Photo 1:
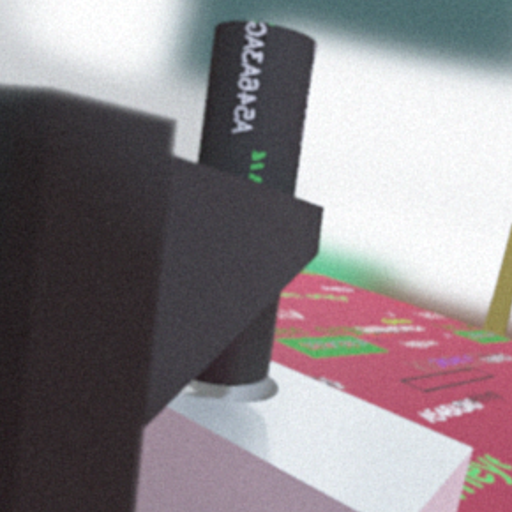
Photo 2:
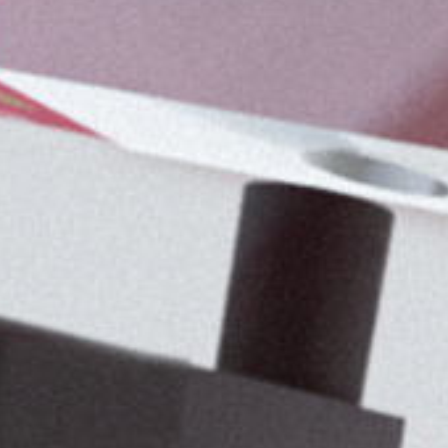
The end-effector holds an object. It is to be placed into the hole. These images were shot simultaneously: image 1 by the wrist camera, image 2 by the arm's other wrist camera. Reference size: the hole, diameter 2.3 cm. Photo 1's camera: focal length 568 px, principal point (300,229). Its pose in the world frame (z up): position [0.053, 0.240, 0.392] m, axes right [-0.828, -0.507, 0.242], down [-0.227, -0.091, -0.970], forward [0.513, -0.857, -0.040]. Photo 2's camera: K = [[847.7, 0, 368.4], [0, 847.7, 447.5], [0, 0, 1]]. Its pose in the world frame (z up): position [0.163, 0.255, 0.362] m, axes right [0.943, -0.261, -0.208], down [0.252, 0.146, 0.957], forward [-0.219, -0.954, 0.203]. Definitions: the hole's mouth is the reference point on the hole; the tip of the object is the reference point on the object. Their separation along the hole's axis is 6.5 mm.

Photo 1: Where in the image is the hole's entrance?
(230,380)
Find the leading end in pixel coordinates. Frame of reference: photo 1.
(220,368)
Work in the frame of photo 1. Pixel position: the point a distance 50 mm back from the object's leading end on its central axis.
(253,134)
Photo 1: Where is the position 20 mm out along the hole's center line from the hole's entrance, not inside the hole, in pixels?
(247,298)
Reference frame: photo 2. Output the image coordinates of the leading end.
(320,199)
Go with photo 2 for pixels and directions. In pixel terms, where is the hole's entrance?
(376,175)
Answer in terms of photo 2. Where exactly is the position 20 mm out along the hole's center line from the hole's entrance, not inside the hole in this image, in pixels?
(345,310)
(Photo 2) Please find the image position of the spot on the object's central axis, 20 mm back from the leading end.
(295,345)
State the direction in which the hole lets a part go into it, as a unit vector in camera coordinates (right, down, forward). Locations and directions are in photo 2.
[0.23, -0.97, -0.13]
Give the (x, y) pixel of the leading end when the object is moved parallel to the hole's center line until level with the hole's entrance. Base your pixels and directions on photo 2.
(331,151)
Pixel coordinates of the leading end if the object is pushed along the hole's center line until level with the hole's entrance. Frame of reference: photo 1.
(214,397)
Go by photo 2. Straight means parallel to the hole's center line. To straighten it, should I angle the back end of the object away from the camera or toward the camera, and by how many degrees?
Away from the camera, 1.6 degrees
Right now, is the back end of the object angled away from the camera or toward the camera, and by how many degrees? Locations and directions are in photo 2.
Toward the camera, 1.6 degrees
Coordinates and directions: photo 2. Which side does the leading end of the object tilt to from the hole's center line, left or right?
Left
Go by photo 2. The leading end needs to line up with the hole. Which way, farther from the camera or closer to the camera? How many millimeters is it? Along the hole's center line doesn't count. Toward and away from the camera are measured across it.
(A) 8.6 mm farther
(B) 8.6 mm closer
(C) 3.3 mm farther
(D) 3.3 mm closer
A
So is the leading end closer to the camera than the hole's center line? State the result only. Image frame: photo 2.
Yes
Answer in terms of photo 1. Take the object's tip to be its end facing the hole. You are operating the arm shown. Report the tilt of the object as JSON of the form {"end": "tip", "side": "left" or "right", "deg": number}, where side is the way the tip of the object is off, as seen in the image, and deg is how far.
{"end": "tip", "side": "right", "deg": 3.1}
